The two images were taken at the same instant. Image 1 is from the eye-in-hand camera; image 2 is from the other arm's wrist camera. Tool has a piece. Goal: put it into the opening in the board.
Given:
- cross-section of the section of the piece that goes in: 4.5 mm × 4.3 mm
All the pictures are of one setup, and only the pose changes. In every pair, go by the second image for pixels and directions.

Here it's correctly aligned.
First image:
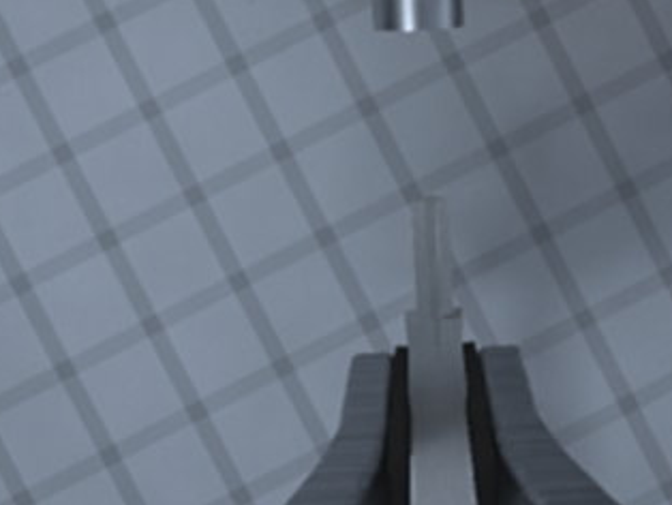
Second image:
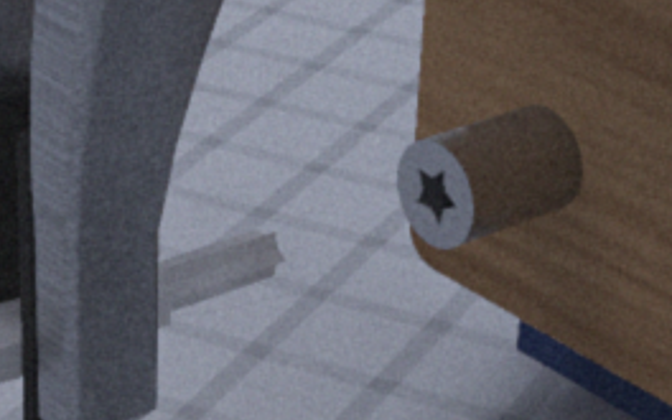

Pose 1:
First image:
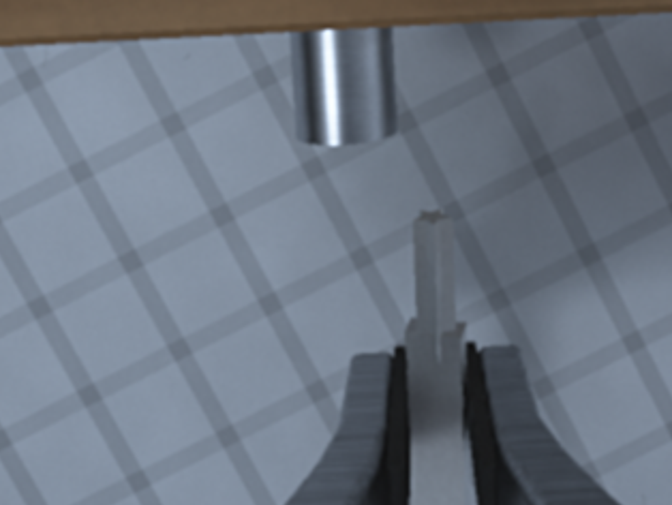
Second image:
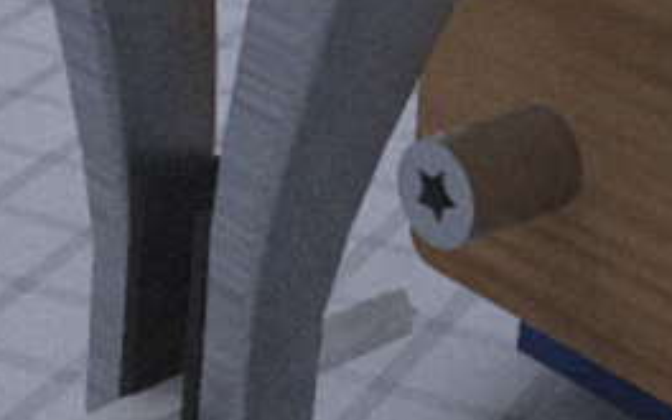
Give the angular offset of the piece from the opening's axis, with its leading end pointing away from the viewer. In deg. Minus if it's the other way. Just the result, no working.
-4

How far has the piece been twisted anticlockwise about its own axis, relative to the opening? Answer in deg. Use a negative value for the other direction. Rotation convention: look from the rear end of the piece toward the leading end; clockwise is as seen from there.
+14

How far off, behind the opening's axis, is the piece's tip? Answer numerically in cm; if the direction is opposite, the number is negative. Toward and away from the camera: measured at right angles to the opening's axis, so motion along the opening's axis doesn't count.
-0.41

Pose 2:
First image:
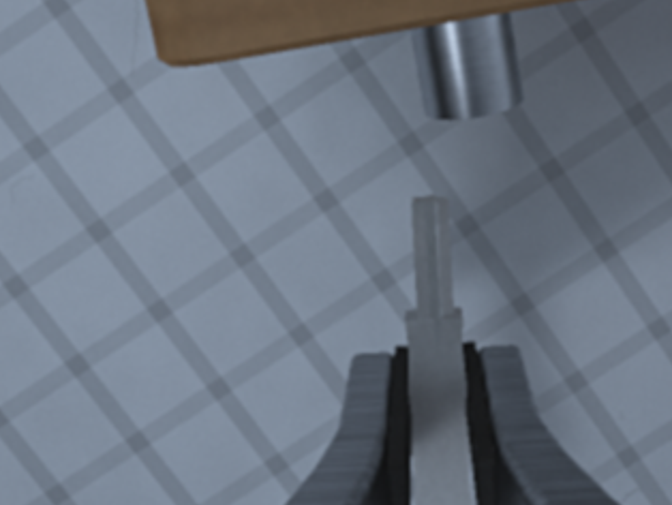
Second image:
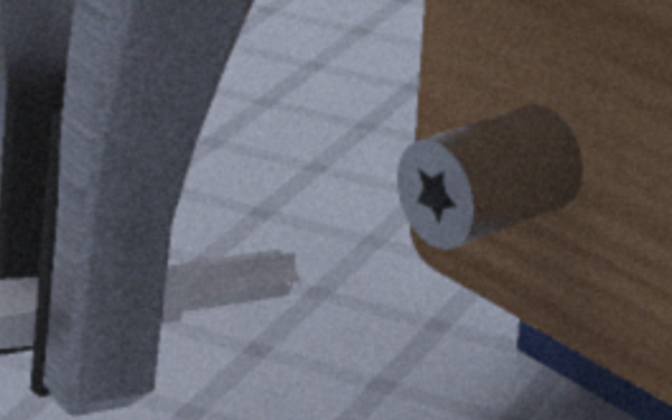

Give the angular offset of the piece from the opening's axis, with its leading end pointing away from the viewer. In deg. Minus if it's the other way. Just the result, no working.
-2

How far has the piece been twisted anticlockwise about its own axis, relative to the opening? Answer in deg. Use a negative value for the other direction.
0

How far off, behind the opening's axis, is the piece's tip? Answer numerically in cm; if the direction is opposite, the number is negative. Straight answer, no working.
+0.99

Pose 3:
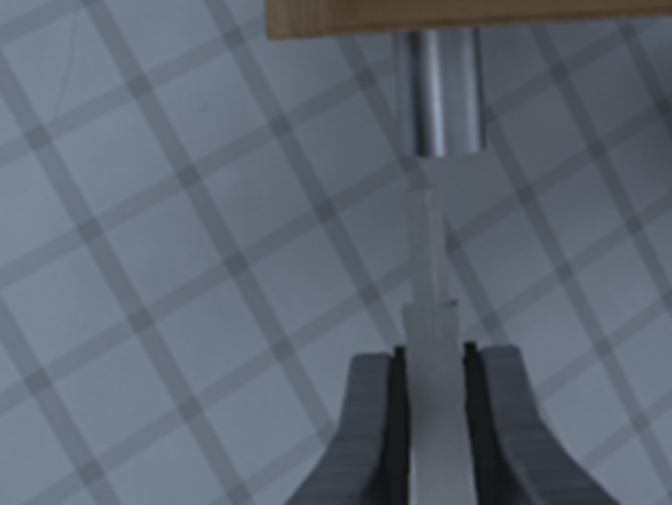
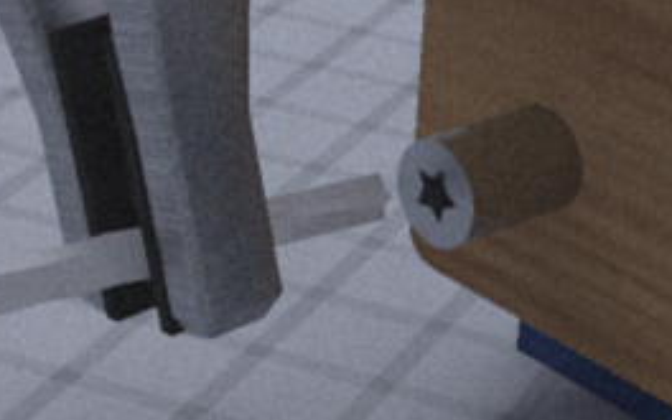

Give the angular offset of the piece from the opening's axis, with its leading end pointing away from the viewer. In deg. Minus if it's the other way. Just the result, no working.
+2

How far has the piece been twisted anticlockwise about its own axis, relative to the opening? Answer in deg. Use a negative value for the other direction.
+19

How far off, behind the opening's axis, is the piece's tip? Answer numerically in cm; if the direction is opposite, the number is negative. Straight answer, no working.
+0.26

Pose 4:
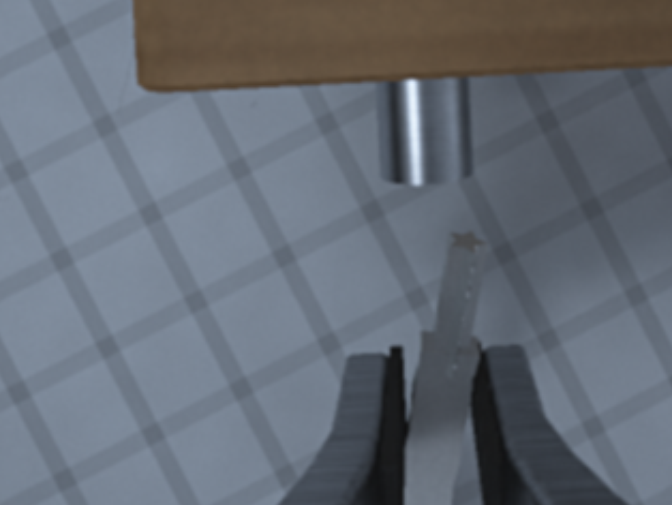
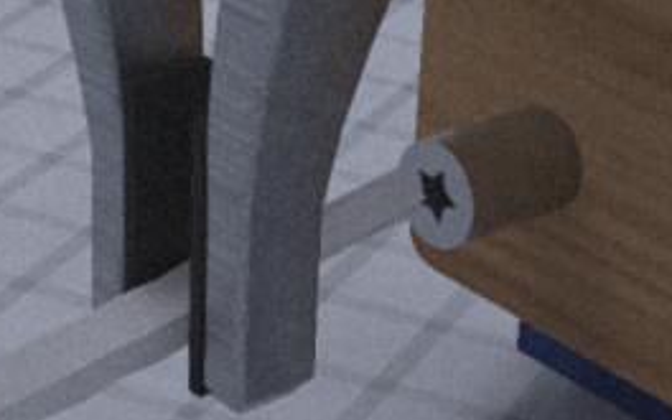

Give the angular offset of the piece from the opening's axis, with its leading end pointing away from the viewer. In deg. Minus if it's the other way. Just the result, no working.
-18

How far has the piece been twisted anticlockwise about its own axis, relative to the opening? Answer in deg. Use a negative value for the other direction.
0

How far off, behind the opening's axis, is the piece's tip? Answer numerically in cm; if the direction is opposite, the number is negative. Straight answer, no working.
-0.56

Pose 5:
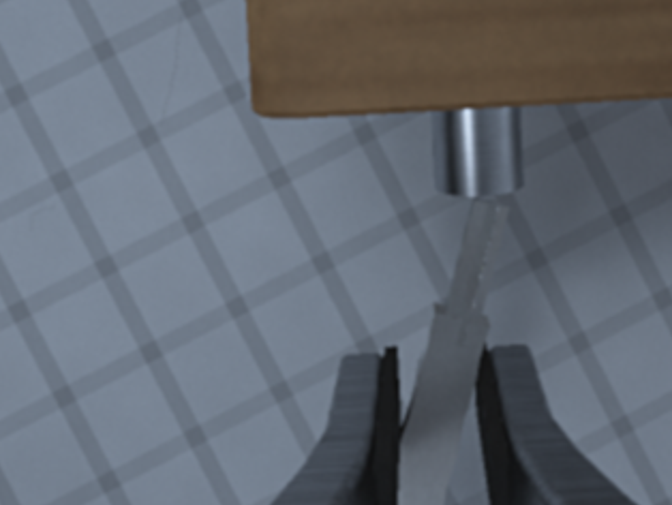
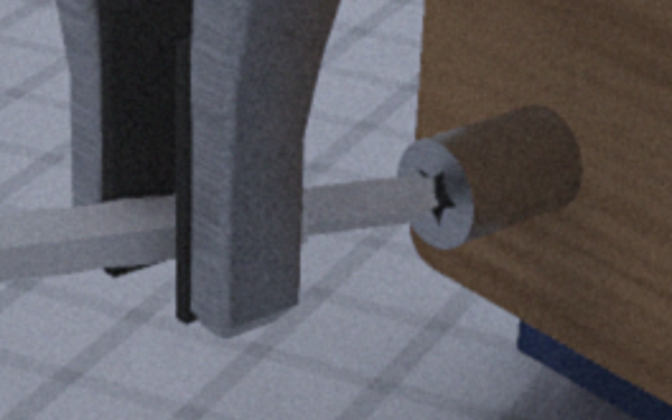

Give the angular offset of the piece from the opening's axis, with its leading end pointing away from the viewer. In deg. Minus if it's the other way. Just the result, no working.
-14

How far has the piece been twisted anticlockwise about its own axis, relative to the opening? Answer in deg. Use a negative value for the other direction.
+1

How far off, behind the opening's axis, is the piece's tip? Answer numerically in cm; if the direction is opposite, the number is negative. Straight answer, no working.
-0.14
